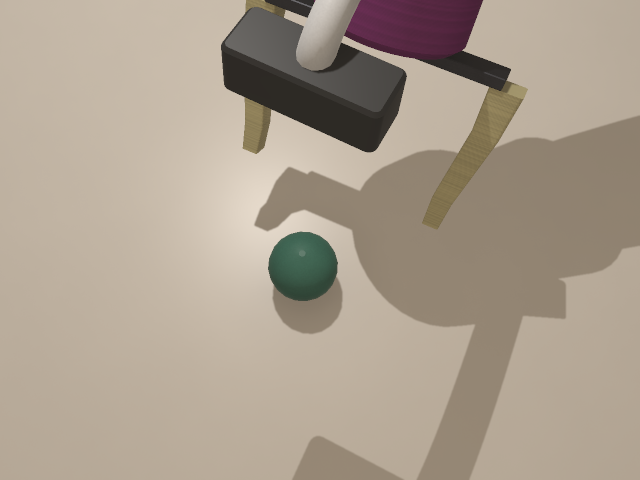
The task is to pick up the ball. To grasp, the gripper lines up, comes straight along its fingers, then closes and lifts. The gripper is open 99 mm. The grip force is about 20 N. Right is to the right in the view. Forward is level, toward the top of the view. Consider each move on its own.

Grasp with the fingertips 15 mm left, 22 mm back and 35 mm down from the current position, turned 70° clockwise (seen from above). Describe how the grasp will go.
It's held firmly, and lifts cleanly.

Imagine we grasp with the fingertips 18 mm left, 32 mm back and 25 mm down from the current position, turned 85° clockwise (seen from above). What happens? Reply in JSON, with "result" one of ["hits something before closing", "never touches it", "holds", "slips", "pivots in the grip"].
{"result": "holds"}

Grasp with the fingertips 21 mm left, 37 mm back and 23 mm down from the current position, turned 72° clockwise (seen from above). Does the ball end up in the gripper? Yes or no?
Yes
